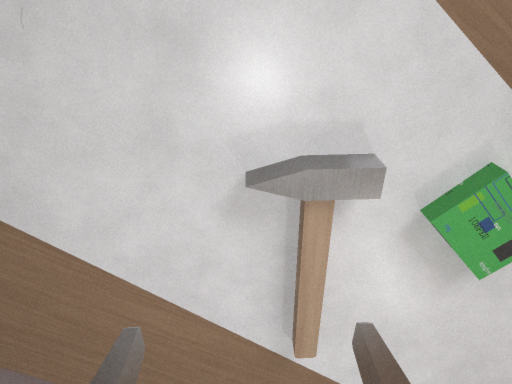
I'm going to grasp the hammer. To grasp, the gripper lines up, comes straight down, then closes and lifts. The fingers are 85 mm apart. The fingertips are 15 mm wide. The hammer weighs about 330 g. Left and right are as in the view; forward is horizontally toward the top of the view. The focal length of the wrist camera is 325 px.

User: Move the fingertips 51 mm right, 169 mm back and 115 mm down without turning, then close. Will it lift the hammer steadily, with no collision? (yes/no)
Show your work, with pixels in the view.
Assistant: Open fingertips: (259, 345) and (346, 344)
Their height above the table: 7 mm
Way in: clear.
The fingers overlap it by 10 mm from their tips.
Width at the pads: 20 mm
Once gripped, the pads press on it head-on.
Weight: about 330 g
Center of mass: (322, 191), 173 mm horizontally from the middle of where it's gripped
That's more twist than the pads can resist.
Answer: no
